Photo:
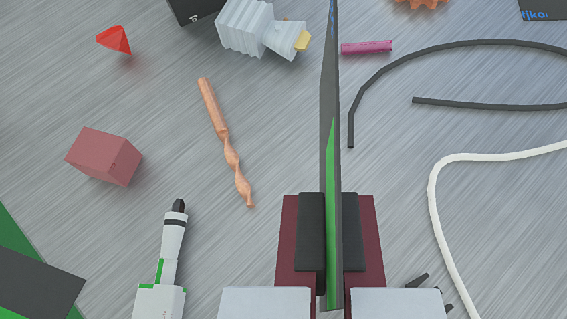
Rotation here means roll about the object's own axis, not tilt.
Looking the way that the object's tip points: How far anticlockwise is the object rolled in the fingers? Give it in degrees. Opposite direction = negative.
-4
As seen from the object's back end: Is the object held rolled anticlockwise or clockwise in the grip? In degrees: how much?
Clockwise, 4°
